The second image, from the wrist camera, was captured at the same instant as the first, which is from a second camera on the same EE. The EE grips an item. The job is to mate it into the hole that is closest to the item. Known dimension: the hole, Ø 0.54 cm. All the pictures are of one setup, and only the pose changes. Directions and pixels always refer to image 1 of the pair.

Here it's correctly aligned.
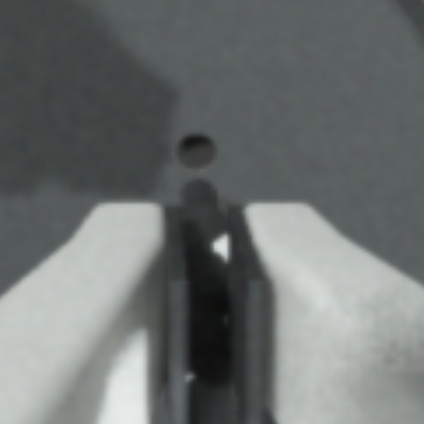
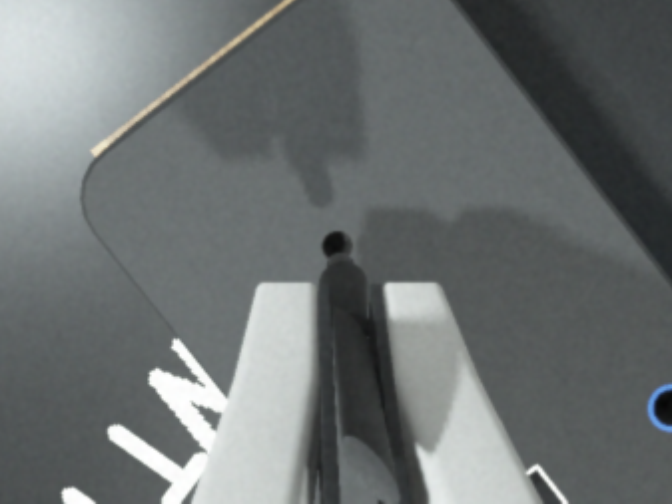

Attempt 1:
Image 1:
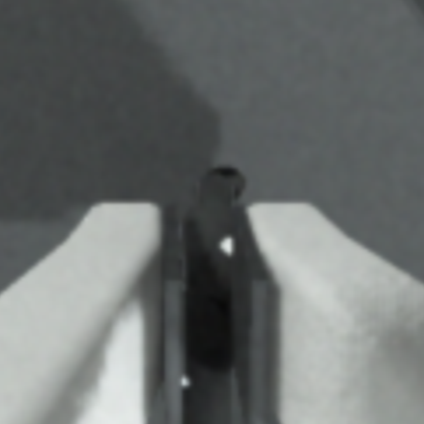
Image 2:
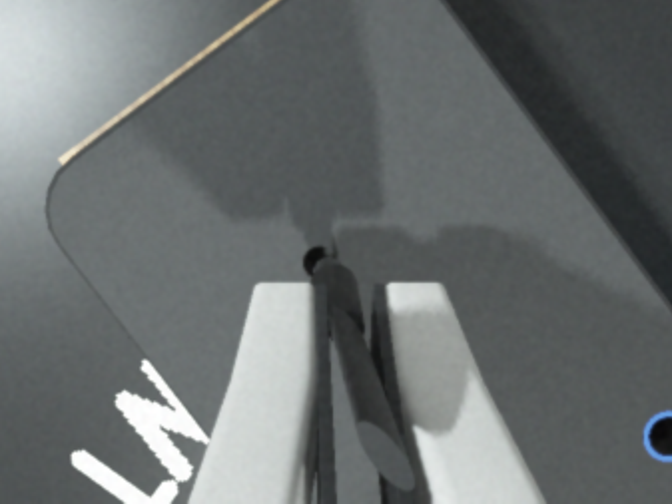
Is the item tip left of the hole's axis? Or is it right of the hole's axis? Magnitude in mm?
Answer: left, 1 mm

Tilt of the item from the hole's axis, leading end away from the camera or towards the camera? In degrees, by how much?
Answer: towards, 1°

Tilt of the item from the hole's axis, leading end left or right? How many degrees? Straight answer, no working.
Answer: right, 2°

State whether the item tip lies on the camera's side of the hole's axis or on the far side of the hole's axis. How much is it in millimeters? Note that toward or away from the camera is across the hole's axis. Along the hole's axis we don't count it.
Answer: camera's side, 1 mm
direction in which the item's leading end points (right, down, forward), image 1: [0.06, -0.51, 0.86]
